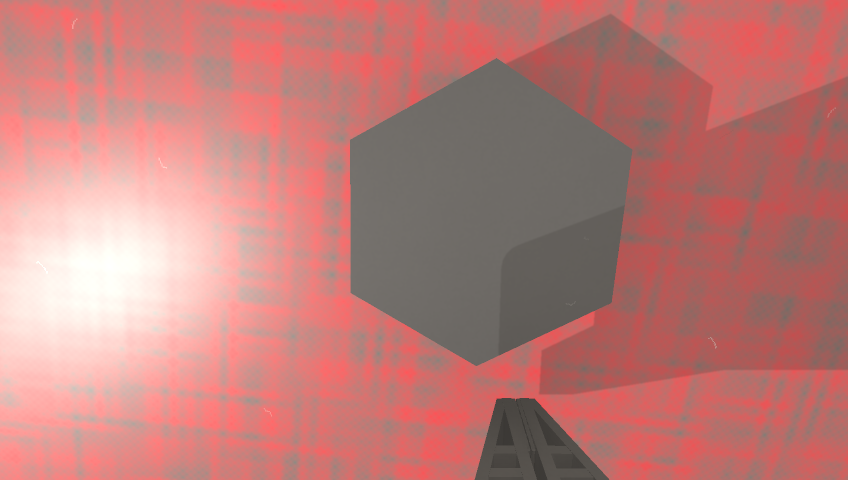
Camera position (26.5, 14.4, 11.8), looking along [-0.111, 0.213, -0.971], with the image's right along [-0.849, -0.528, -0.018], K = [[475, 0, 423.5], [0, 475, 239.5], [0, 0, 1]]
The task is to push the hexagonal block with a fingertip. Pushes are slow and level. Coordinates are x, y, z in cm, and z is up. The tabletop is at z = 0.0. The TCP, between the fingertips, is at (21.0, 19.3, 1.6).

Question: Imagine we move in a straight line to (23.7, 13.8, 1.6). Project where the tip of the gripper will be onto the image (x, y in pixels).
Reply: (558, 170)

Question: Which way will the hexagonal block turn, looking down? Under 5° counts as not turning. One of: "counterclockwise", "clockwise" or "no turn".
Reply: counterclockwise

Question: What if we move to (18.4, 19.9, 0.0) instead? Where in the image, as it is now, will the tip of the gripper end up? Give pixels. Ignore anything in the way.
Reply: (572, 446)

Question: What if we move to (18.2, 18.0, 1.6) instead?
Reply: (639, 437)
